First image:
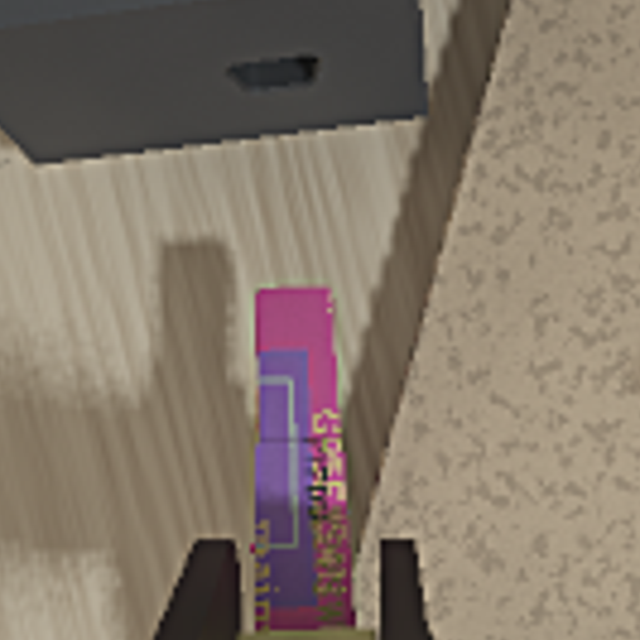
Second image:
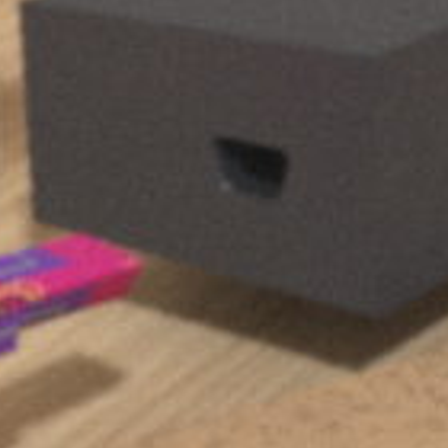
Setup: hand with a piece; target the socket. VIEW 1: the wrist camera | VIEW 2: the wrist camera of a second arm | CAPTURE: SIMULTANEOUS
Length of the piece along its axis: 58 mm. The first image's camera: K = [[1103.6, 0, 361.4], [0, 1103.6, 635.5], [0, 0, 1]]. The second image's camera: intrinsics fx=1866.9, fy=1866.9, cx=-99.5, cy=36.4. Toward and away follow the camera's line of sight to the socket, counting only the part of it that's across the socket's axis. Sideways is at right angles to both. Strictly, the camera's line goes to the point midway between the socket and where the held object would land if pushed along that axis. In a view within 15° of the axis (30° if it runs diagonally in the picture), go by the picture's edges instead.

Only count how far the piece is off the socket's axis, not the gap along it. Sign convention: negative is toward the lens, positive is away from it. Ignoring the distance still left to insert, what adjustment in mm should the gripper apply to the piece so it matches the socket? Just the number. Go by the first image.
-3.7

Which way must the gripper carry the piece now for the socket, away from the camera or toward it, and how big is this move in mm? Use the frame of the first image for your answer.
Toward the camera, 3.7 mm.

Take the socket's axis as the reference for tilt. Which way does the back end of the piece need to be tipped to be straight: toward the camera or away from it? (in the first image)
The back end needs to be tipped away from the camera.

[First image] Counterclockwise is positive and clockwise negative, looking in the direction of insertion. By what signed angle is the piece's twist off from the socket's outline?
-6.8°
